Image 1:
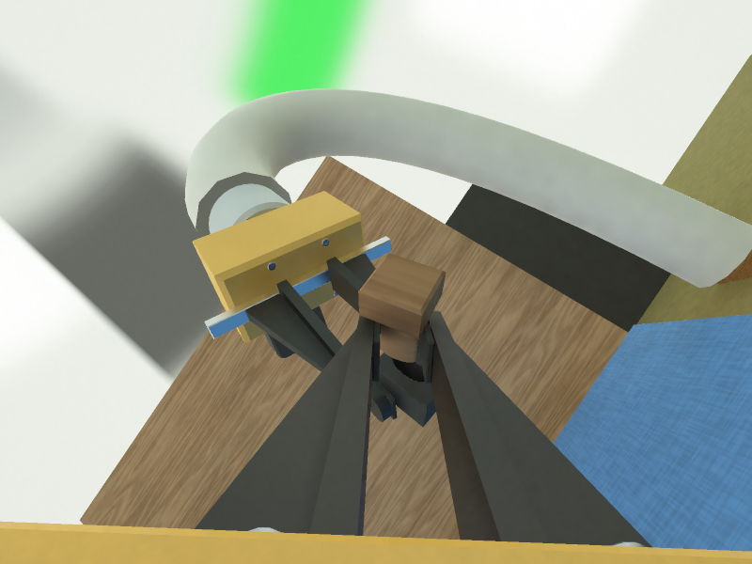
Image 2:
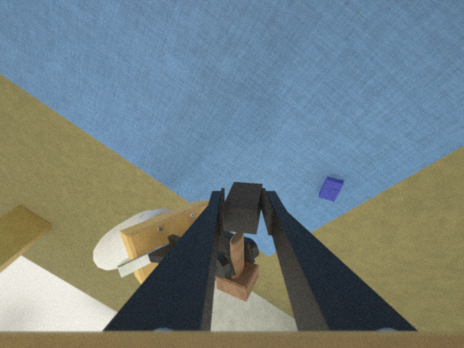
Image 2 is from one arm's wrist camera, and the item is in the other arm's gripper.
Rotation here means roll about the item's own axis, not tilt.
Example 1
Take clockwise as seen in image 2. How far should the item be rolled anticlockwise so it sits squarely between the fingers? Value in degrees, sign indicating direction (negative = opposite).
-25
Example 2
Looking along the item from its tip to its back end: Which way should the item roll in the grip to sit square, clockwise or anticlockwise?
clockwise
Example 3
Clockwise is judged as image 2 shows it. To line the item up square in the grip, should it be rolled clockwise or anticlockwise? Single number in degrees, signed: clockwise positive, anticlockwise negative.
25
